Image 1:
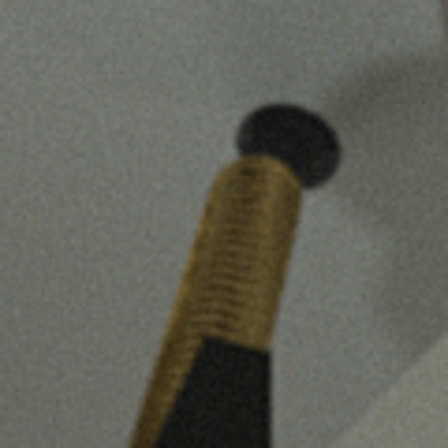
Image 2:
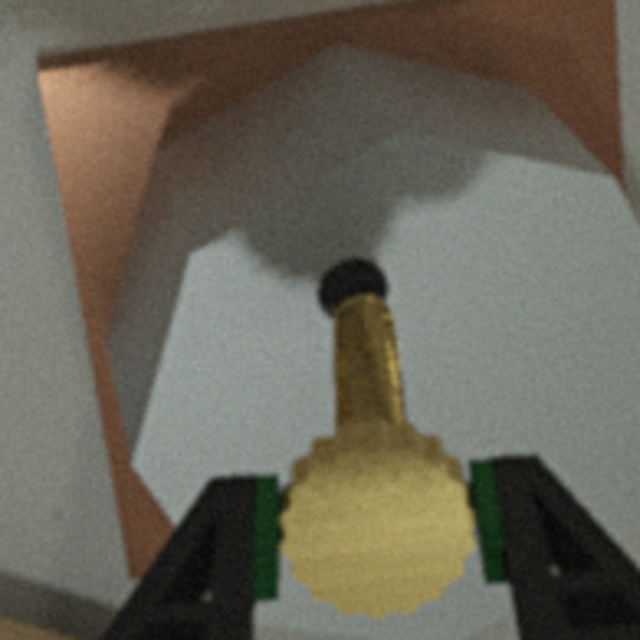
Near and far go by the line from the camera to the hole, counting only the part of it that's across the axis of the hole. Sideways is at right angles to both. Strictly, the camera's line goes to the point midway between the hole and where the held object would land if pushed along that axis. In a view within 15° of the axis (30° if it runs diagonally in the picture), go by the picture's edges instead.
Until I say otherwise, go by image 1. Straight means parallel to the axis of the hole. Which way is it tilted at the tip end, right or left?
left

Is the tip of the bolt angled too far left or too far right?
Too far left

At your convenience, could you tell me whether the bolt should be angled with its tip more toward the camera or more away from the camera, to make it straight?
Toward

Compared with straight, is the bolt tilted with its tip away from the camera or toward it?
It's tilted with its tip away from the camera.

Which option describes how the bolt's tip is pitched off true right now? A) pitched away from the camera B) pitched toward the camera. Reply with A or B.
A

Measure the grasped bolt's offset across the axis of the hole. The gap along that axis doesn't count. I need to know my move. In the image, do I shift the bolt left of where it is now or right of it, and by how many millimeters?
Right of it, 1.0 mm

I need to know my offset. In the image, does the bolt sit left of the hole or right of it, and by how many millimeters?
Left of it, 1.0 mm
